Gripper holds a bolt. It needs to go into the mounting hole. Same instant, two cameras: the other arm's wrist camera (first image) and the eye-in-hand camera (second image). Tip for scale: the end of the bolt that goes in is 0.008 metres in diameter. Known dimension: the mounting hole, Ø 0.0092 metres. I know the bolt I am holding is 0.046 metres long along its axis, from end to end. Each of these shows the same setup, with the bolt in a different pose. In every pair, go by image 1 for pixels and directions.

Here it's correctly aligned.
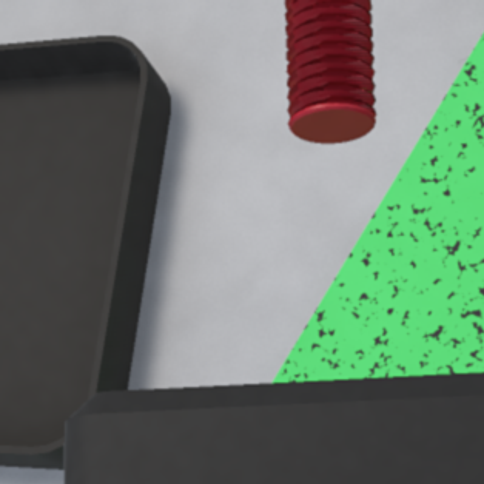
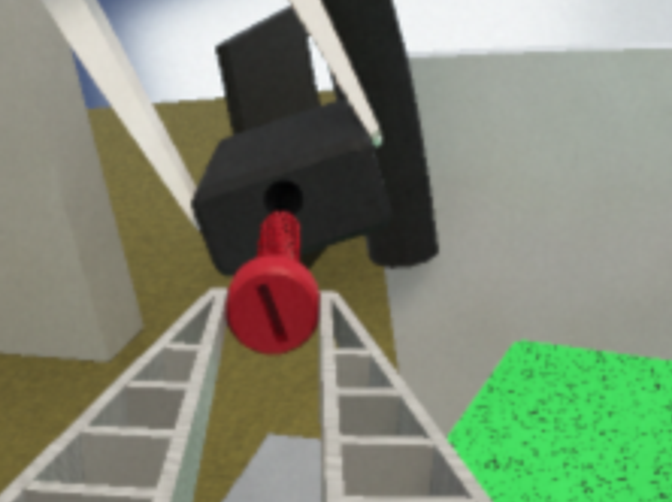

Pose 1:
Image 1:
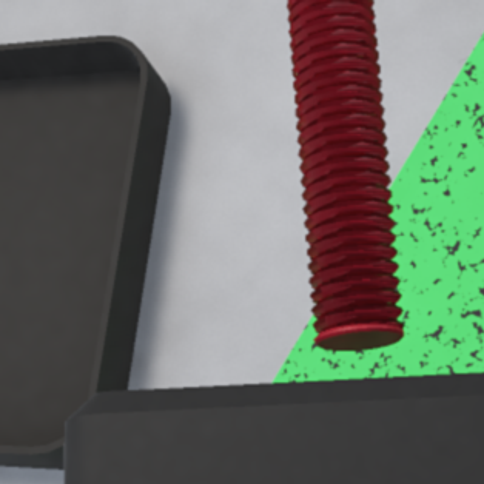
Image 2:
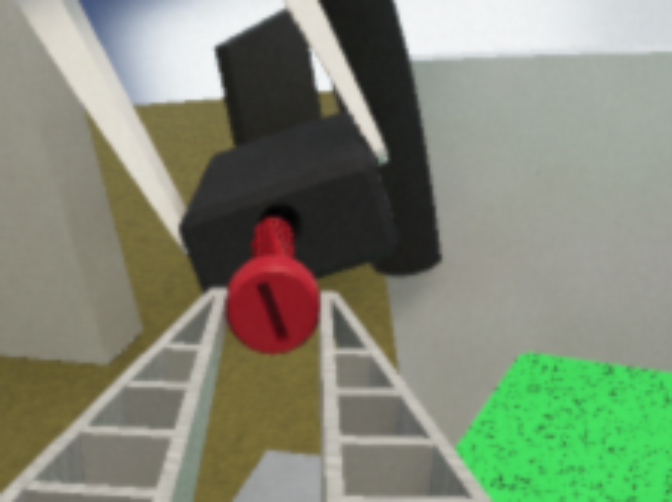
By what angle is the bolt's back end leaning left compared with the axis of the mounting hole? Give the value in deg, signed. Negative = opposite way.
2.8

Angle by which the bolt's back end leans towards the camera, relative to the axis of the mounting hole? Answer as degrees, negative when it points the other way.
0.8

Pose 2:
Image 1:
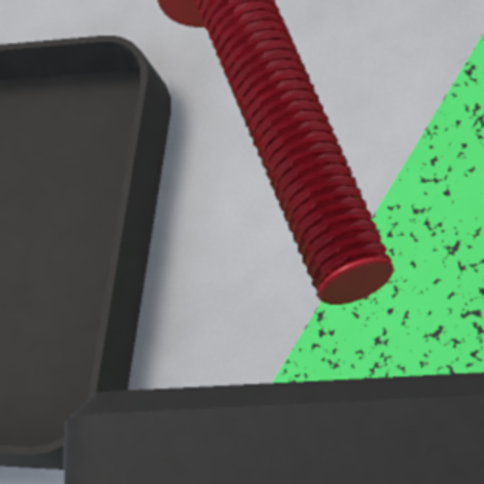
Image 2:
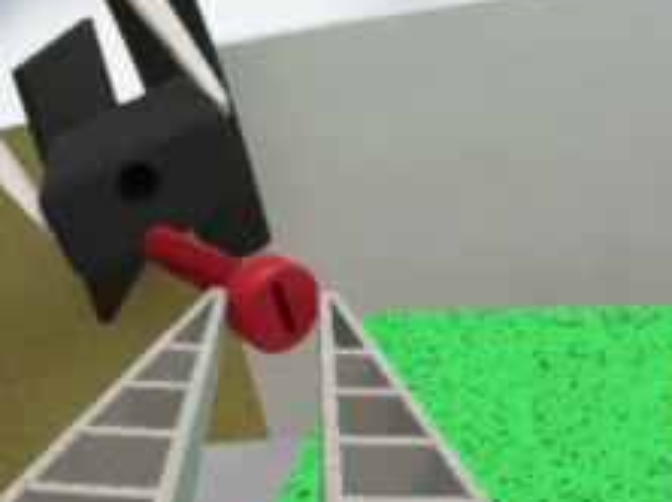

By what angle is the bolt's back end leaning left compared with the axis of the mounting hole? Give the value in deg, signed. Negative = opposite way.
19.1

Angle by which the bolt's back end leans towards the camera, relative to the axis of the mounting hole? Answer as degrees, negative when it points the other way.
-9.3

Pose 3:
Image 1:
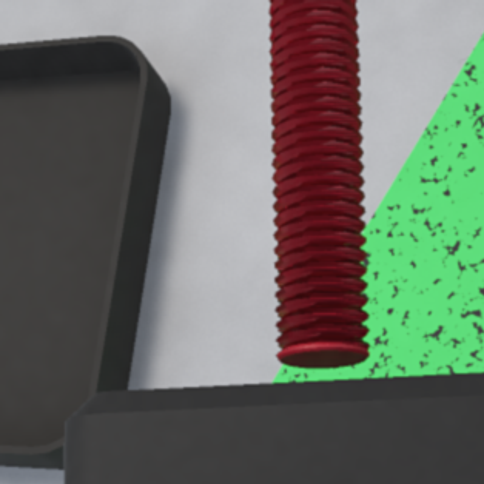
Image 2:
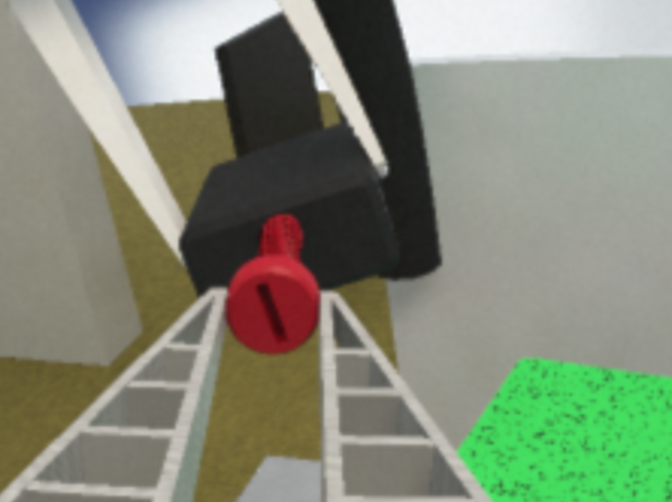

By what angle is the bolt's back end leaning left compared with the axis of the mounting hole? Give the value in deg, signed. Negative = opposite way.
-0.1

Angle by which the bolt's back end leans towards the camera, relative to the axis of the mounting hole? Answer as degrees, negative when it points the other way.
0.7
